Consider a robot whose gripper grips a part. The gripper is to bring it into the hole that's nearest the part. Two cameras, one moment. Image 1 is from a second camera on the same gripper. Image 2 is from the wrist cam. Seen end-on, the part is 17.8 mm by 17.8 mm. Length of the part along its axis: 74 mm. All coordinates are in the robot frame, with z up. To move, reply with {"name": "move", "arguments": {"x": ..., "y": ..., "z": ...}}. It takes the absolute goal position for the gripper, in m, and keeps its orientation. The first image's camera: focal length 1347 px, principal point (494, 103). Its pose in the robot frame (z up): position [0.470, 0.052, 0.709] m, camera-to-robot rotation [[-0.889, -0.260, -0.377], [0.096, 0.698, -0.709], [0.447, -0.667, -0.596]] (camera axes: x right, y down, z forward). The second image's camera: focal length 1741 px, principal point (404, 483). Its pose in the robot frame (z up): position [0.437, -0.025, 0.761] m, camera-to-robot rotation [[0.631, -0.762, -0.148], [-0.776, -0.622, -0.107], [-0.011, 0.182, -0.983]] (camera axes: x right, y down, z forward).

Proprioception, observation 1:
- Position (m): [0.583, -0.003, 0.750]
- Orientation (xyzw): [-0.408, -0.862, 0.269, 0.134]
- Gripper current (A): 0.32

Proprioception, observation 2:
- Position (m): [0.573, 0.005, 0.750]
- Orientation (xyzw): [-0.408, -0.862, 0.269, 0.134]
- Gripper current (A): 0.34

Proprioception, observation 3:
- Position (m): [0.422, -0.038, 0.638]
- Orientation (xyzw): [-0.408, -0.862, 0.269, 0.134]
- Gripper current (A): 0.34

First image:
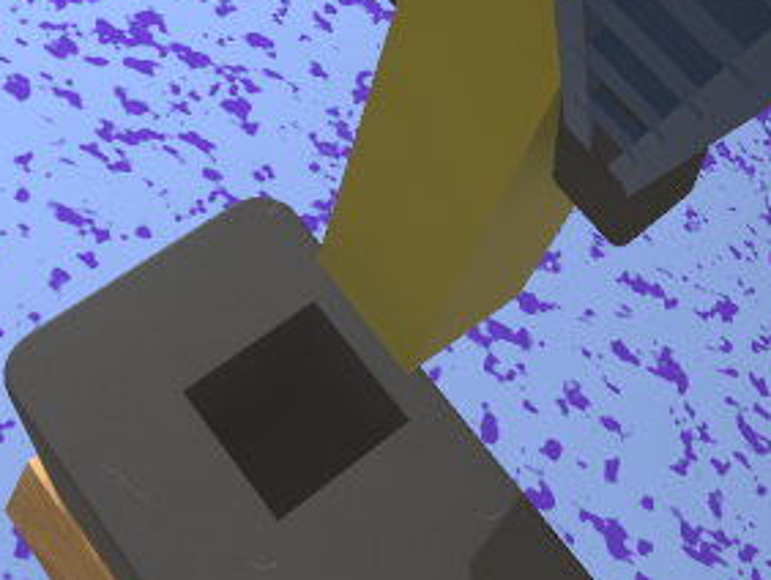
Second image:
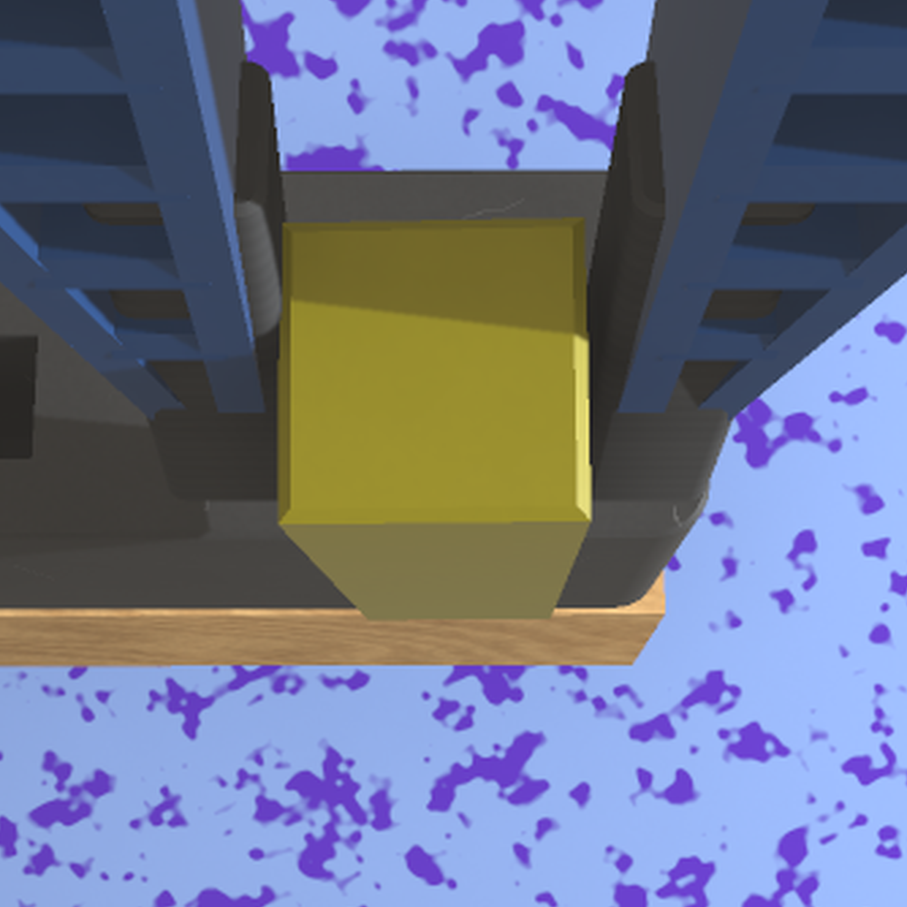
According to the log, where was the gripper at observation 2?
[0.573, 0.005, 0.750]
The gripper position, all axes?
[0.422, -0.038, 0.638]
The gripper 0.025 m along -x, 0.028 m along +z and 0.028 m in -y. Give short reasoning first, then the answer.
Now at [0.422, -0.038, 0.638]
Move by [-0.025, -0.028, 0.028]
x: 0.422 - 0.025 = 0.397
y: -0.038 - 0.028 = -0.066
z: 0.638 + 0.028 = 0.666
So: {"name": "move", "arguments": {"x": 0.397, "y": -0.066, "z": 0.666}}
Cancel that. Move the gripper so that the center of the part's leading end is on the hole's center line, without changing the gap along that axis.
{"name": "move", "arguments": {"x": 0.434, "y": -0.027, "z": 0.631}}
